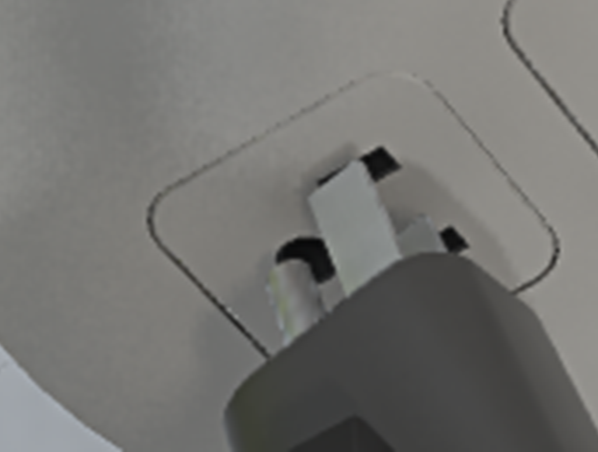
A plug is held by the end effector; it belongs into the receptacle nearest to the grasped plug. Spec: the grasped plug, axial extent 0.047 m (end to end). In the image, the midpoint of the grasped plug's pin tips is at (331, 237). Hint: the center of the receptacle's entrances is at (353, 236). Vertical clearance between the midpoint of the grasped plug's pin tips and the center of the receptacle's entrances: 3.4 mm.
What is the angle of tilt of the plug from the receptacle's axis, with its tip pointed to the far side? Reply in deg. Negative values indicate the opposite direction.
-6
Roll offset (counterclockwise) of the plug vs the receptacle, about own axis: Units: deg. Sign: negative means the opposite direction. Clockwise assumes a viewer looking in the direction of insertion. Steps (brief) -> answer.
Across its tip, its midline runs from (269, 287) to (393, 187)
Matched to the receptacle, that would run from (268, 286) to (394, 188)
So it's rolled about 1° counterclockwise
Final answer: 1
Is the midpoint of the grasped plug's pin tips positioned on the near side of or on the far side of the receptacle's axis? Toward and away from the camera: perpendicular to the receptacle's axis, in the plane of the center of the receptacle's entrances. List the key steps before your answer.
Tip at (331, 237), receptacle at (353, 236)
Gap along the axis ≈ 3.4 mm
Pushed straight in, it lands at (330, 211)
Its miss has a component of 25.3 px to the near side
Scale that way ≈ 7.49 px/mm
Offset = 25.3 / 7.49 = 3.4 mm
Final answer: Near side
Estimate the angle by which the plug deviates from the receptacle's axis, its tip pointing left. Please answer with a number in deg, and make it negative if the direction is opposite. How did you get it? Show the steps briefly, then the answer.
Tip at (331, 237)
20 mm back along its center line: (402, 416)
If it were straight, that would be at (333, 411)
The difference has a component of 69.8 px right
At about 11.26 px/mm, that's 69.8 / 11.26 = 6.2 mm
Its tail end leans asin(6.2 / 20) = 18° that way, so its tip points left
Final answer: 18
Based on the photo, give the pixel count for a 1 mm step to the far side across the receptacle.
7.4
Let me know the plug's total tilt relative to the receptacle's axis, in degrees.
19
